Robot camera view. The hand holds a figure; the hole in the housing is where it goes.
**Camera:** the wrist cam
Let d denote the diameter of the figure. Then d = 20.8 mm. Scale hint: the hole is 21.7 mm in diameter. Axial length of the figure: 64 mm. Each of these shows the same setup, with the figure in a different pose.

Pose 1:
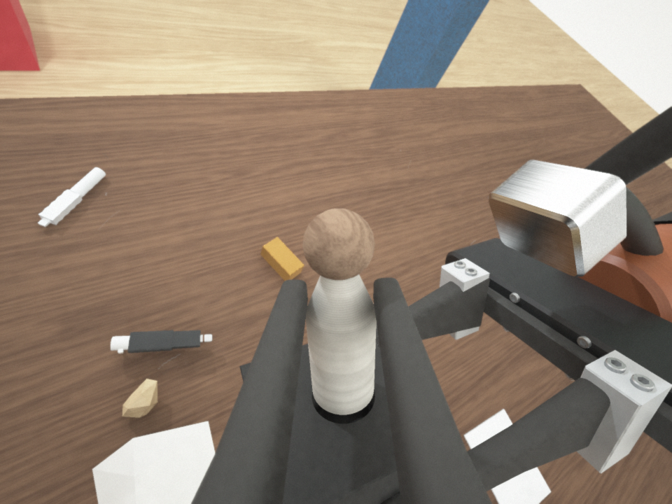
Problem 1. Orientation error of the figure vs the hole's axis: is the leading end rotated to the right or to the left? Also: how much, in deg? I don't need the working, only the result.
0.0°
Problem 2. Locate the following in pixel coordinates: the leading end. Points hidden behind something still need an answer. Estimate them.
[343, 387]
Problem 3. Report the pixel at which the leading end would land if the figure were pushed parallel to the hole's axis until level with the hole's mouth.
[343, 394]

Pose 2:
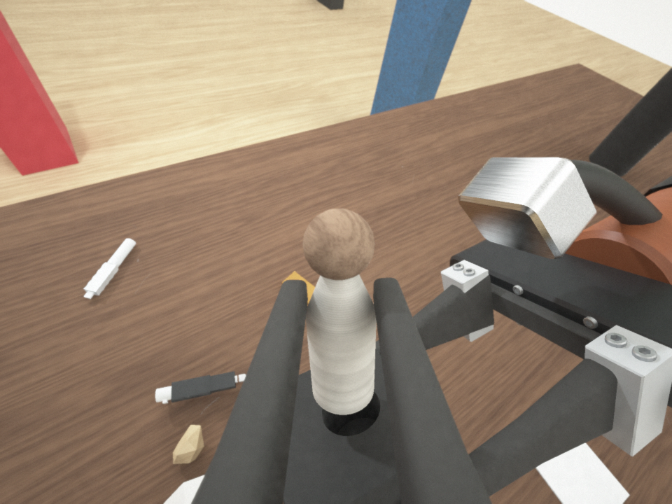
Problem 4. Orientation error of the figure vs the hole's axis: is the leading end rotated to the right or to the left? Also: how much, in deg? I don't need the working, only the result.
left, 10.4°
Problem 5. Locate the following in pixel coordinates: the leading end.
[343, 387]
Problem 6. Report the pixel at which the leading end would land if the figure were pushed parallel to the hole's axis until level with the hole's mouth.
[351, 415]

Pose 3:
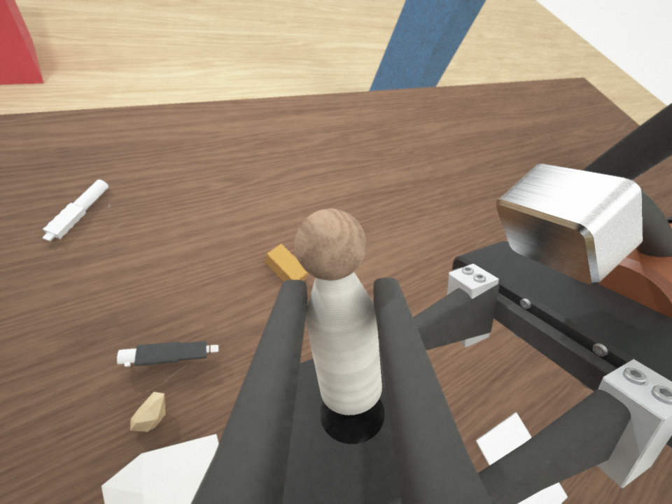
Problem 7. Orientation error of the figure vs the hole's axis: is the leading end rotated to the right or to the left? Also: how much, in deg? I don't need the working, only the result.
right, 3.3°
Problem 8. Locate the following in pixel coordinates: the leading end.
[351, 387]
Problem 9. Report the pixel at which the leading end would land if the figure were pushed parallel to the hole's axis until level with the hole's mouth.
[351, 399]

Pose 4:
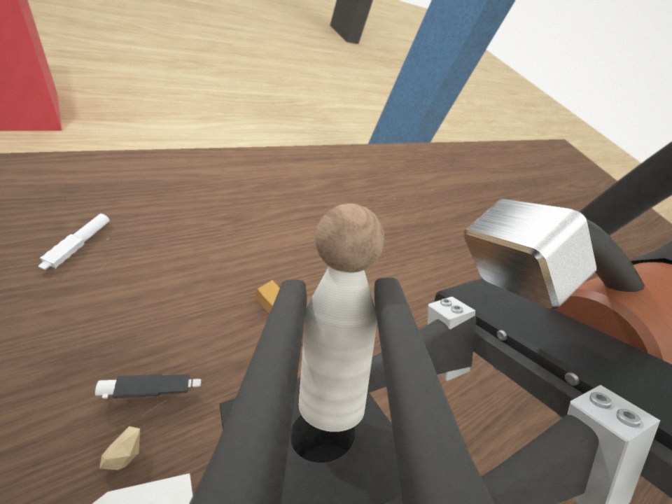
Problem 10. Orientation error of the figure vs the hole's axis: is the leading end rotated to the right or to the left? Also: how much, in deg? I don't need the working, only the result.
left, 7.7°
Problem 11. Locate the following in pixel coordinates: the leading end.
[331, 406]
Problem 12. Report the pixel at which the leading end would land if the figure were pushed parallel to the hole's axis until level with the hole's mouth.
[333, 436]

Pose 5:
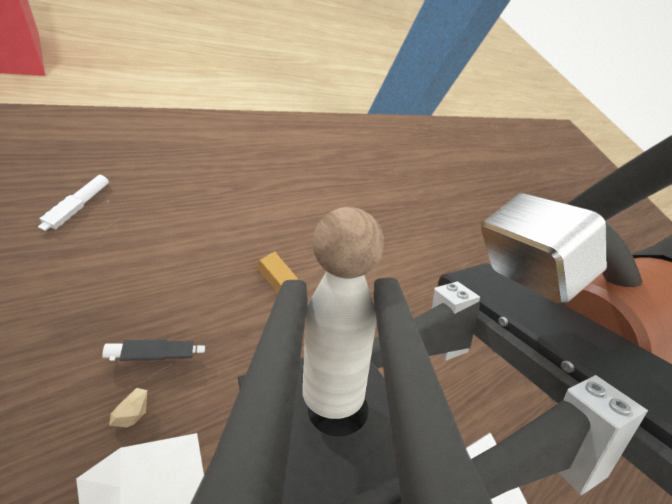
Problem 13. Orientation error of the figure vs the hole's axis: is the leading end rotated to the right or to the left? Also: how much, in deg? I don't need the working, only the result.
left, 2.9°
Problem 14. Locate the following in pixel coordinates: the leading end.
[333, 392]
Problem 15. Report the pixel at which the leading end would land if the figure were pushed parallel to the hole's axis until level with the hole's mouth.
[333, 415]

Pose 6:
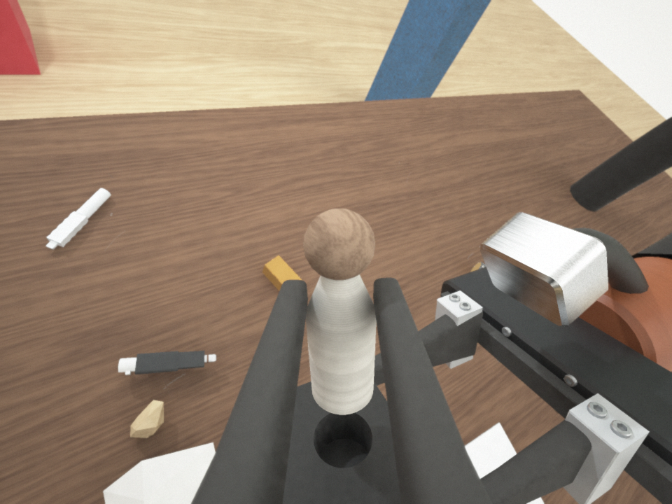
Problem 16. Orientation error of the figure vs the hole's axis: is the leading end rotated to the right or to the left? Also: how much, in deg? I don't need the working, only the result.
left, 0.4°
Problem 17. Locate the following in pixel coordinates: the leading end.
[342, 387]
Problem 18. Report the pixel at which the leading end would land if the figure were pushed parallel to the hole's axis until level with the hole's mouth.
[343, 430]

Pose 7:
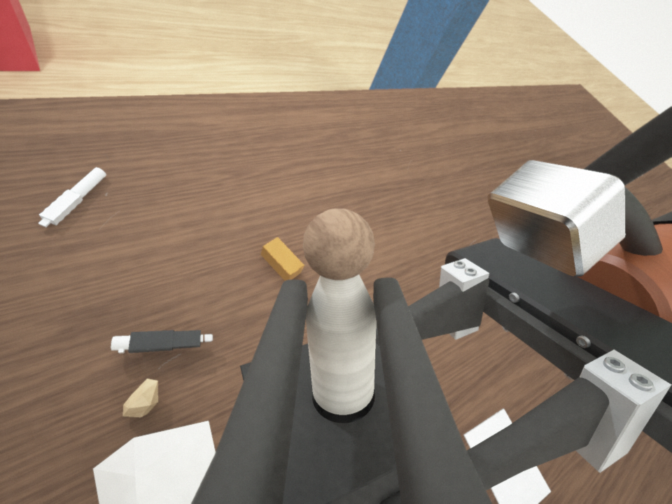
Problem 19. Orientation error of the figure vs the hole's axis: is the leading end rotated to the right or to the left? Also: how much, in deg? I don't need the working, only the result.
0.0°
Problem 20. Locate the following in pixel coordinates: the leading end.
[343, 387]
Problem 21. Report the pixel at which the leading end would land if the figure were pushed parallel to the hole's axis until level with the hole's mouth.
[343, 394]

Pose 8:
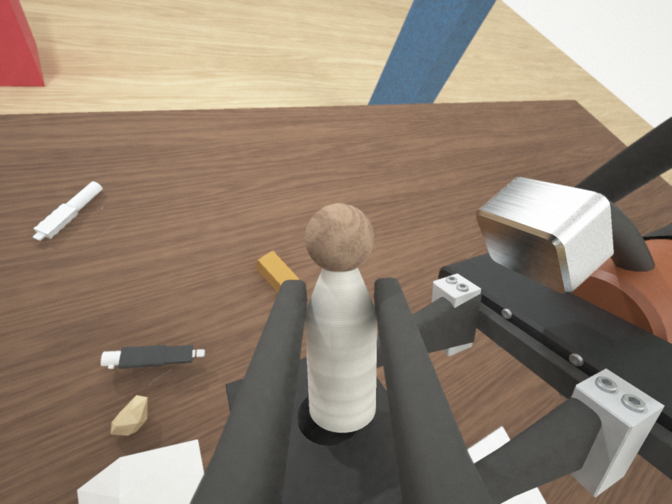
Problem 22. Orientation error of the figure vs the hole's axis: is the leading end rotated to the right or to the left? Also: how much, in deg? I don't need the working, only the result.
left, 1.0°
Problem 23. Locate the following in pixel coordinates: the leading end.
[342, 407]
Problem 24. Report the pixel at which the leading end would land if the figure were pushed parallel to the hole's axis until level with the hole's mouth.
[343, 425]
